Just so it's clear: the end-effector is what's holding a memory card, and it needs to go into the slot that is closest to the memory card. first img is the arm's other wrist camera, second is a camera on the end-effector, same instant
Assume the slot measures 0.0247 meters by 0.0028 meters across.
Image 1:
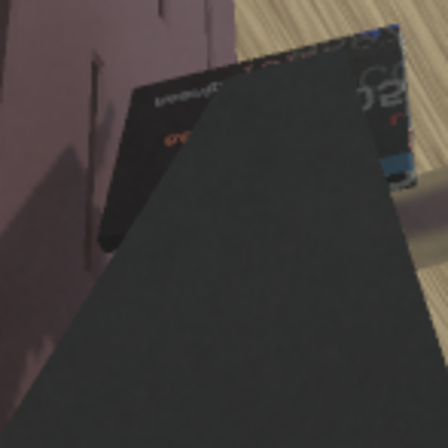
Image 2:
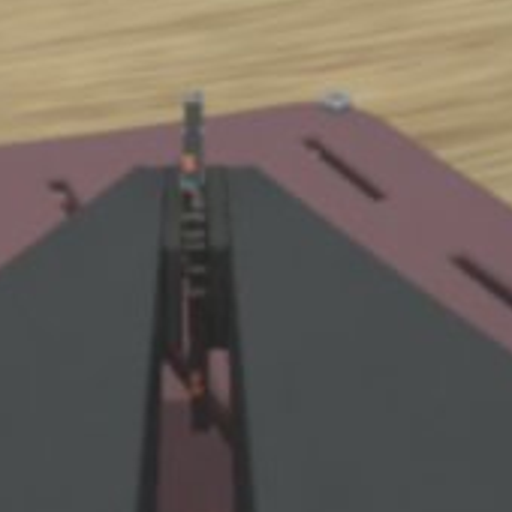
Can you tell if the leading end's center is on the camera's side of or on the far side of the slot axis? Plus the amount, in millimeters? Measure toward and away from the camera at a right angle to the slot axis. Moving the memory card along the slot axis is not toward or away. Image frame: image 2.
1.1 mm to the camera's side
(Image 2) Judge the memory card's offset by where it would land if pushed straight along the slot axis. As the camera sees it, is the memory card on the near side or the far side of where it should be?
the near side
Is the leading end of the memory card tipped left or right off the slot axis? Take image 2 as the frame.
Right
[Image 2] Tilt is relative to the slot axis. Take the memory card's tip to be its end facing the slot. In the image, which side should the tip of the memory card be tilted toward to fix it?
Left
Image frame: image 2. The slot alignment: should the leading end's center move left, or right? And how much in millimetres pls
0.5 mm left
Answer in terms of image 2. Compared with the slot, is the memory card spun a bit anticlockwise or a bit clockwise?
clockwise
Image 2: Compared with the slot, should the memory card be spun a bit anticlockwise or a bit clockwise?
anticlockwise
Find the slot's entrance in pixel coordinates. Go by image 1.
(95, 158)
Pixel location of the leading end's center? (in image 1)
(118, 164)
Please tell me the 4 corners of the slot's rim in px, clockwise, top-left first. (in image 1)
(94, 55), (103, 66), (96, 273), (85, 264)
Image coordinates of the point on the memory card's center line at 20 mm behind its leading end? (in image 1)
(295, 123)
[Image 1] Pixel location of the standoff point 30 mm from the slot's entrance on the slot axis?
(365, 109)
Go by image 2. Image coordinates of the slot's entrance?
(196, 381)
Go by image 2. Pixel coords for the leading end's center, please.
(201, 369)
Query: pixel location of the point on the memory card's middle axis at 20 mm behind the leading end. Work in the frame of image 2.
(196, 228)
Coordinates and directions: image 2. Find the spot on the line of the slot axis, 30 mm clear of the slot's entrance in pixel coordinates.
(203, 166)
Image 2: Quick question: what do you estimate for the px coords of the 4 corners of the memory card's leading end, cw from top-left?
(192, 314), (209, 314), (211, 433), (191, 433)
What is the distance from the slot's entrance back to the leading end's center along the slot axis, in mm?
2.8
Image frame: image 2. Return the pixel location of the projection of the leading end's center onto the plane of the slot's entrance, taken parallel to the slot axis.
(200, 387)
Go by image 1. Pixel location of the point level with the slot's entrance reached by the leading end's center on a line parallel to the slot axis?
(94, 168)
